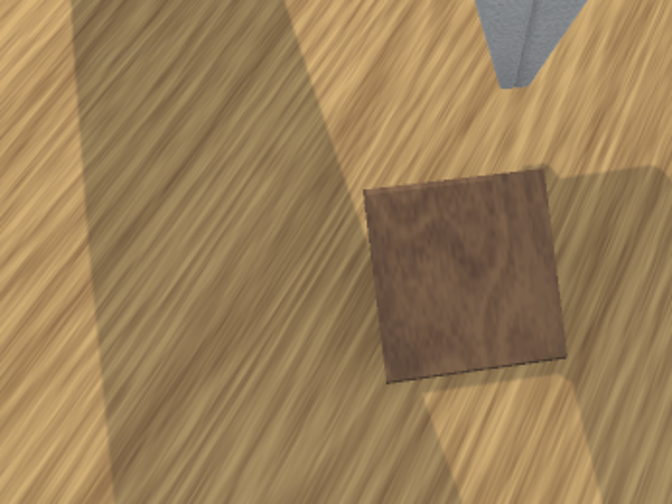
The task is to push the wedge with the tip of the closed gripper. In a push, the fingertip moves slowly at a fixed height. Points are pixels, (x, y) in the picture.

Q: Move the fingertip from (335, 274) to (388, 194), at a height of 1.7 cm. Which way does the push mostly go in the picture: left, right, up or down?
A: up

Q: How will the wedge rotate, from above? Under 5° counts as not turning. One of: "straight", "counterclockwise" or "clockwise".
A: clockwise
